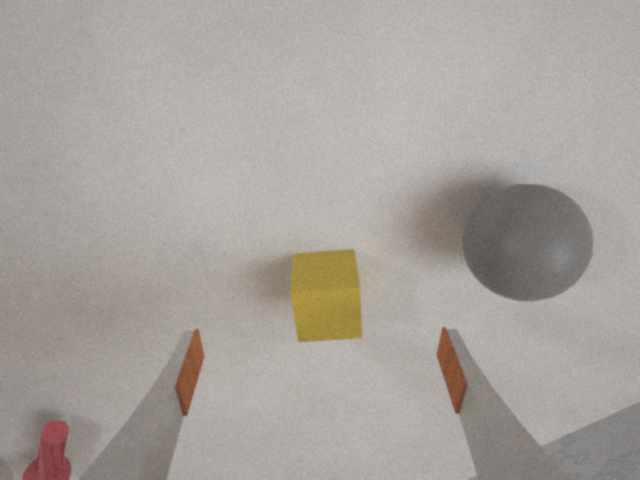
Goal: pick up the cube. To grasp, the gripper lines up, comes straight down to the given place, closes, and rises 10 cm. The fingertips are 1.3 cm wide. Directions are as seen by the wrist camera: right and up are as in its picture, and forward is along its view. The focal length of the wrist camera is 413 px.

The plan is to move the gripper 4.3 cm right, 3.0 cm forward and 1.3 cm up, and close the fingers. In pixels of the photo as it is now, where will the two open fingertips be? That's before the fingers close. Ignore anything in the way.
(332, 291) and (525, 290)

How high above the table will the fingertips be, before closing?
1.0 cm

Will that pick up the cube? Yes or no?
No
